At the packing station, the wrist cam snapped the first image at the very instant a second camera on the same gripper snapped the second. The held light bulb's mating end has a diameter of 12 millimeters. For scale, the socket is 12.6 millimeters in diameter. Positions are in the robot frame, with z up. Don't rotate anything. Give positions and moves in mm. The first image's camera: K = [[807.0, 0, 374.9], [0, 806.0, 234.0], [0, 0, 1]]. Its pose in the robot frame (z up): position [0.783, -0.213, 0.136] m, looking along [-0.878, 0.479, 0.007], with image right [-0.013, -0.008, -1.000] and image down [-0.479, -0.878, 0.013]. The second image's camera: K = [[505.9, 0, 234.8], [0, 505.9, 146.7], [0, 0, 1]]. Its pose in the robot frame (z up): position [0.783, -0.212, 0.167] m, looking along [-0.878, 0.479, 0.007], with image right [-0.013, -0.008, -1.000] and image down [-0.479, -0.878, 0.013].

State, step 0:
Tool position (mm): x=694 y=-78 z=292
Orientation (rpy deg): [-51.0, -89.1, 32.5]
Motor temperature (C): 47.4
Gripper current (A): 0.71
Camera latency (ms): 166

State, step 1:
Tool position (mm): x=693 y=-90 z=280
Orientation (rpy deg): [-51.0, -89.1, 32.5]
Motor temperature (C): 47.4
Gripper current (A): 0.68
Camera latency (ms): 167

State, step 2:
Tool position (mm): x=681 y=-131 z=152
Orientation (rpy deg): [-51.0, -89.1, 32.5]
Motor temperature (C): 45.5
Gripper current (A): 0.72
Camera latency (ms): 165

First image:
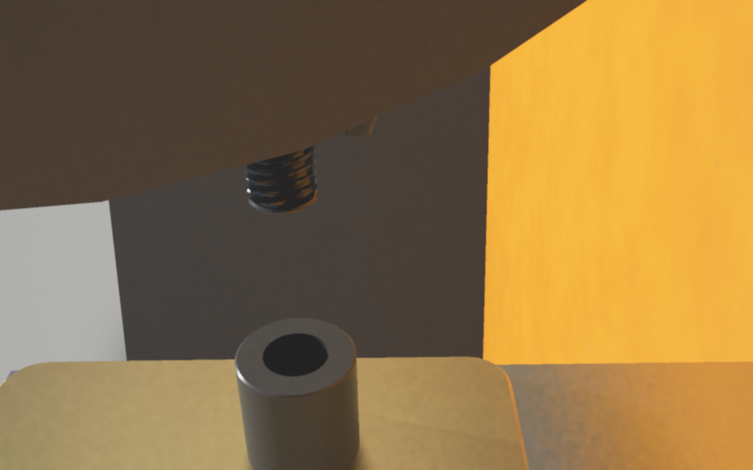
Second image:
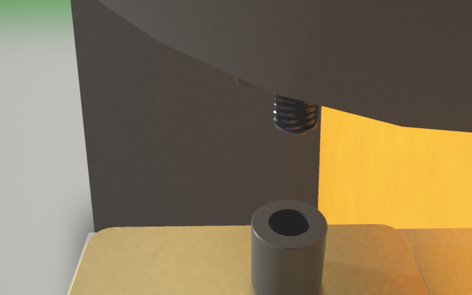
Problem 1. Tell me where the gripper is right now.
x=681 y=-131 z=152
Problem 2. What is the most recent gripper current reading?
0.72 A
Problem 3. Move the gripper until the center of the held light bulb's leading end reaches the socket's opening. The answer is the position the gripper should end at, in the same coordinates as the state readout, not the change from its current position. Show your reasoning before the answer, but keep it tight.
Now at x=681 y=-131 z=152
Move by x=-30 y=-17 z=0
x: 681 - 30 = 651
y: -131 - 17 = -148
z: 152 + 0 = 152
=> x=651 y=-148 z=152
